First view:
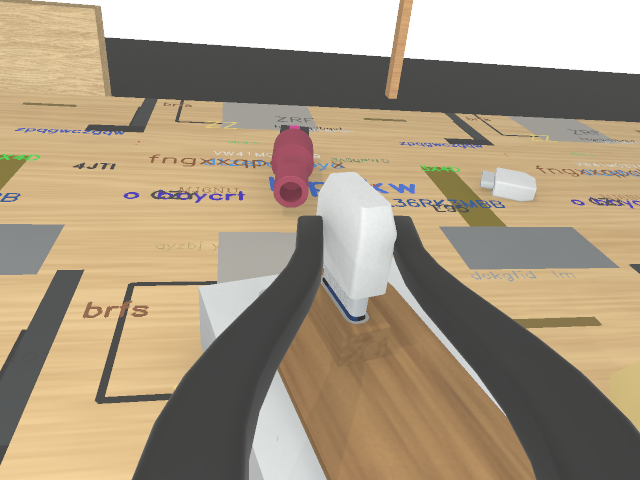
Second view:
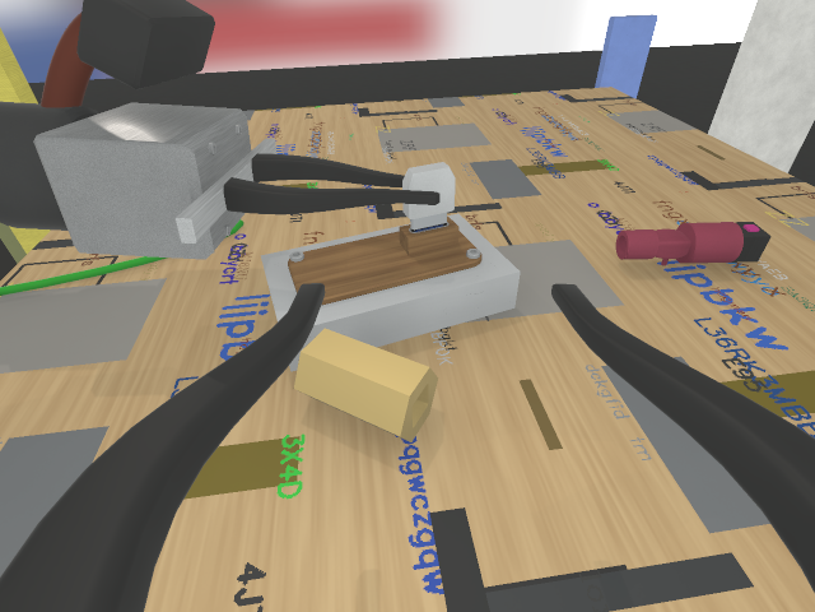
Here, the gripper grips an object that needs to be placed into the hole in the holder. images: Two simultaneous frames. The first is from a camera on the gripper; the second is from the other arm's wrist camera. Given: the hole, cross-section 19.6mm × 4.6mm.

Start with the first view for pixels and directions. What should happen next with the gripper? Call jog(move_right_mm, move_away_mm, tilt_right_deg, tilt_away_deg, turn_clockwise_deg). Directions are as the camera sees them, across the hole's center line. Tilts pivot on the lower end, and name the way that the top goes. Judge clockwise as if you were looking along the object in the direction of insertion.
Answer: jog(0.0, 0.0, 0, 0, 0)
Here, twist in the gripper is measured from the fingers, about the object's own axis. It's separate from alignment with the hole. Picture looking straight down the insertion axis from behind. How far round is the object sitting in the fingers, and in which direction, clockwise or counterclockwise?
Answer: 22° counterclockwise
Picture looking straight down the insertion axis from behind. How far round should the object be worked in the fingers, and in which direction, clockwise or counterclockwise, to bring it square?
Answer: 22° clockwise
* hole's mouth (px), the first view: [342, 297]
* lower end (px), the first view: [343, 293]
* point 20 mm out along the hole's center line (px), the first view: [352, 230]
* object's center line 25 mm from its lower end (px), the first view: [356, 207]
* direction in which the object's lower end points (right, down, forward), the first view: [-0.09, 0.86, 0.51]
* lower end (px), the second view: [428, 224]
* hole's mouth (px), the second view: [428, 226]
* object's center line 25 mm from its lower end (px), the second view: [428, 177]
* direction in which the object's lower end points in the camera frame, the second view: [0.03, 0.78, 0.62]
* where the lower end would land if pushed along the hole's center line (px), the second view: [428, 226]
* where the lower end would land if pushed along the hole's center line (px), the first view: [342, 297]
